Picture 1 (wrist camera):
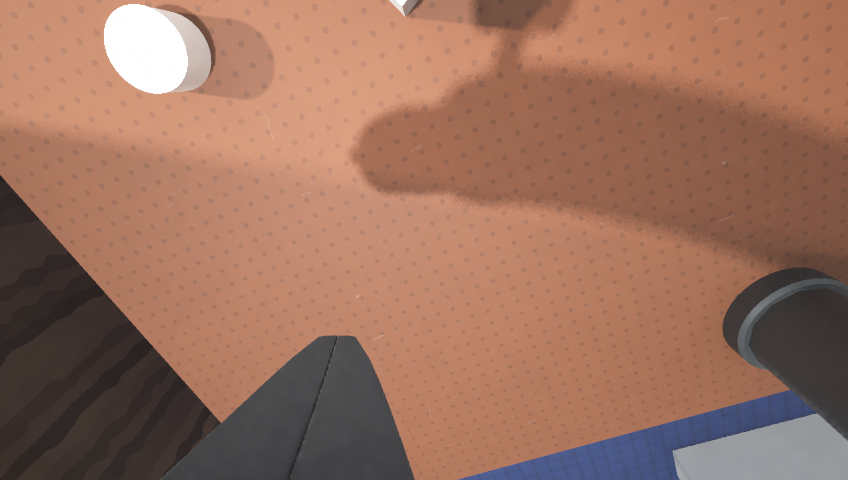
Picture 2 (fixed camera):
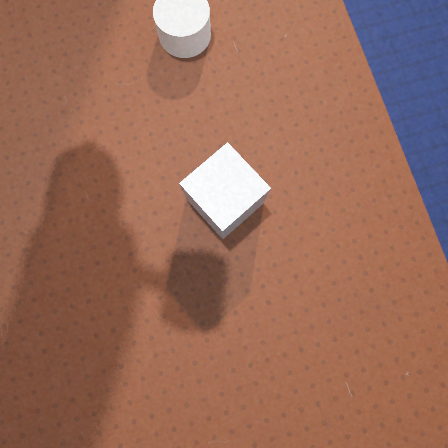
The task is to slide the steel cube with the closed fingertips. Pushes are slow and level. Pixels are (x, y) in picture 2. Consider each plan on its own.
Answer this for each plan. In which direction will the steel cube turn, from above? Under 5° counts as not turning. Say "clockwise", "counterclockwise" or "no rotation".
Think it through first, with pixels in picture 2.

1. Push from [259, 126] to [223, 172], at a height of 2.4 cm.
Center of mass: [225, 194]
Looking along the push, its line passes 1.0 cm right of the center of mass.
Pushing on the right turns it counterclockwise.
Answer: counterclockwise

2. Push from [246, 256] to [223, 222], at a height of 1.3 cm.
Center of mass: [225, 194]
Looking along the push, its line passes 1.2 cm left of the center of mass.
Pushing on the left turns it clockwise.
Answer: clockwise

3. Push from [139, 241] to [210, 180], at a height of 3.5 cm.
Center of mass: [225, 194]
Looking along the push, its line passes 1.2 cm left of the center of mass.
Pushing on the left turns it clockwise.
Answer: clockwise
